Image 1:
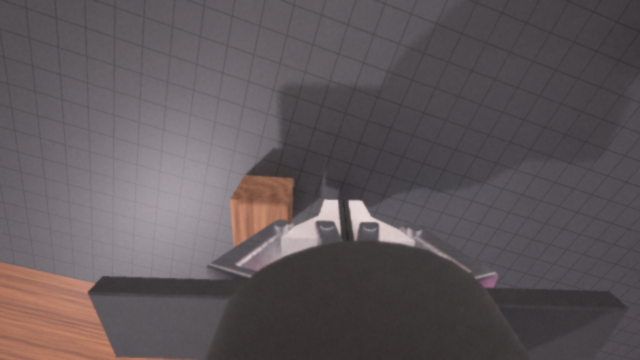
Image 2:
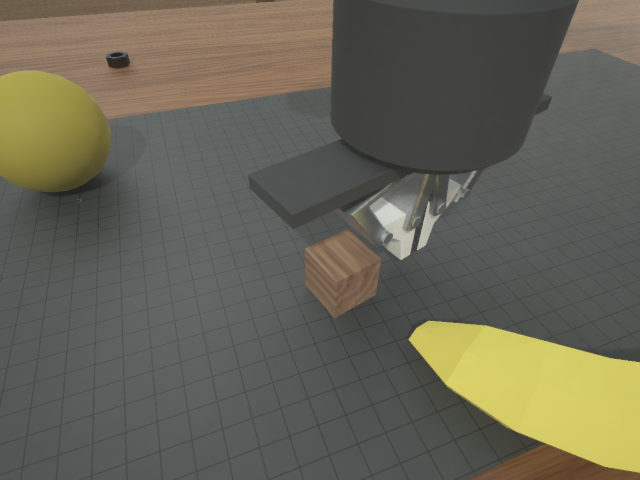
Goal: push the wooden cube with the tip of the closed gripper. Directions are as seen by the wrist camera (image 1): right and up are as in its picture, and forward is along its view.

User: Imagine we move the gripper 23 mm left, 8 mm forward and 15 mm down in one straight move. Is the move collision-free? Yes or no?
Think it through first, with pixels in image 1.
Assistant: Path of the gripper's tip: (342, 216) to (288, 248)
Height above the table: 11 mm to 11 mm
After 6 mm, a finger hits the wooden cube at (287, 220).
Answer: No

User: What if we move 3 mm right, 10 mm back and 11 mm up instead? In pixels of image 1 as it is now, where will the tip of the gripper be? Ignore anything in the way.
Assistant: (351, 190)

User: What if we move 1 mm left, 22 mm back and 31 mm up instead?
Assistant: (343, 133)

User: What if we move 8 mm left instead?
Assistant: (321, 216)
